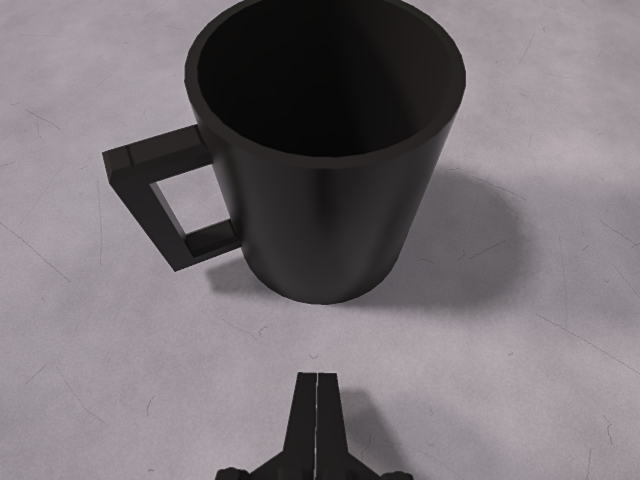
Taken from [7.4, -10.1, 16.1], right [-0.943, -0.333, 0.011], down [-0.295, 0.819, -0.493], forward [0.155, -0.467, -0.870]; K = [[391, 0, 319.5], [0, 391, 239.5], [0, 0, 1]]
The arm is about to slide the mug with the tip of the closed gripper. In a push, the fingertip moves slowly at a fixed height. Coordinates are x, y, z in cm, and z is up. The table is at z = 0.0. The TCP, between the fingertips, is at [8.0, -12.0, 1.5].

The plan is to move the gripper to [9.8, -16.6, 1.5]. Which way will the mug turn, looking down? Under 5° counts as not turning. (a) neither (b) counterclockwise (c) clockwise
a

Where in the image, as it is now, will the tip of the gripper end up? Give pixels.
[313, 268]

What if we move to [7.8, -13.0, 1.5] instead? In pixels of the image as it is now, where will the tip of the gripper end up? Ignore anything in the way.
[330, 370]

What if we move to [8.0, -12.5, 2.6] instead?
[321, 375]
